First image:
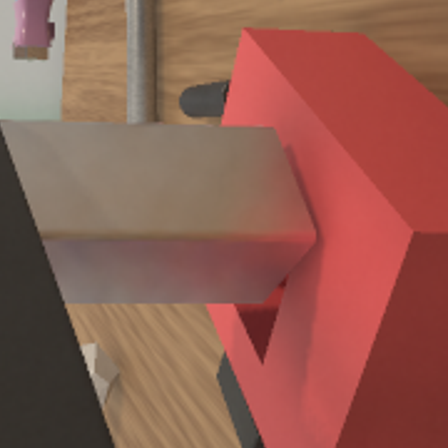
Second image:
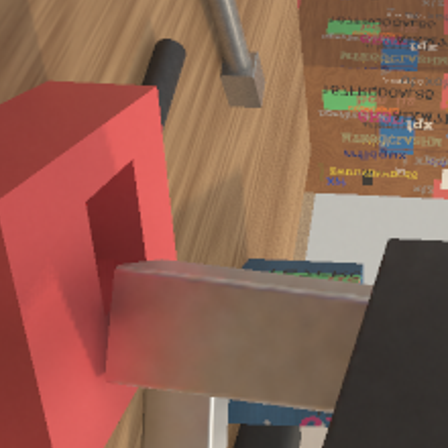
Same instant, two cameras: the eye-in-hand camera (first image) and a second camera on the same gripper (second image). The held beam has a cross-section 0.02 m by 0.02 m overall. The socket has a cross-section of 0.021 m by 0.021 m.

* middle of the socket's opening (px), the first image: (255,271)
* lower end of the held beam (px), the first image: (266,215)
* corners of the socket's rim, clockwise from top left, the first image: (248,181), (293,258), (262,366), (223,281)
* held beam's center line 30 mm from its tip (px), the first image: (72,213)
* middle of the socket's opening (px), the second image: (119,235)
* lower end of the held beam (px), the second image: (136,317)
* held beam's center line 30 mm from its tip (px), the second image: (301,338)
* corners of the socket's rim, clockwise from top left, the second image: (85,202), (132,158), (146,261), (105,317)
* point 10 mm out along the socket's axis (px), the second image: (176,237)
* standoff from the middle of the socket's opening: 2.9 mm
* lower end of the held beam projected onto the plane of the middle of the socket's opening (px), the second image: (120,316)
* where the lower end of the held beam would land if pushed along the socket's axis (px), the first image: (284,216)
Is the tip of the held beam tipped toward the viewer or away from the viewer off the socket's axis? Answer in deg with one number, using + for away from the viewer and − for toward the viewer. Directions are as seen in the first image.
5.9
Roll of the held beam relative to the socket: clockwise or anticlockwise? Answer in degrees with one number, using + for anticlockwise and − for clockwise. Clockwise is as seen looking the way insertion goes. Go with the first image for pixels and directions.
-22.9
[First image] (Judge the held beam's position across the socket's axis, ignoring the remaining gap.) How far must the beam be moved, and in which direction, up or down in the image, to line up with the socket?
8.6 mm down
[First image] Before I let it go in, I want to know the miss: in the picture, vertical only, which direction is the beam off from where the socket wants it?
Up
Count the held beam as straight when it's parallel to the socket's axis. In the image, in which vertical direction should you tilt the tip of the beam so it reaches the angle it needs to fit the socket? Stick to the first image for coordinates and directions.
Down
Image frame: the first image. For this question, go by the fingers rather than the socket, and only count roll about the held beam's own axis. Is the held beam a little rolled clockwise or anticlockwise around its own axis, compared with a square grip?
clockwise
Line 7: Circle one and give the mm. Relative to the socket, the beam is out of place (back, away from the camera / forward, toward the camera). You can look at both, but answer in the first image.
Forward, toward the camera, 11.8 mm
